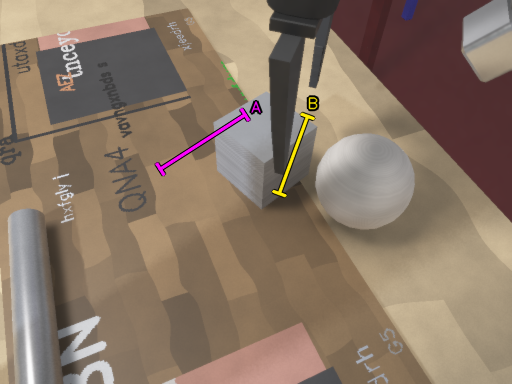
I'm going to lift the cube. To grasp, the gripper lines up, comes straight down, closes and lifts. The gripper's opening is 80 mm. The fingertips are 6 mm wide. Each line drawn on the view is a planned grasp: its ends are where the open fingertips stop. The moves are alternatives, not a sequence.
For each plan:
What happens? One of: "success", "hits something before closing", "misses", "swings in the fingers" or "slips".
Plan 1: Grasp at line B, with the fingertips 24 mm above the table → slips
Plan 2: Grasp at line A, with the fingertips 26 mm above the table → misses
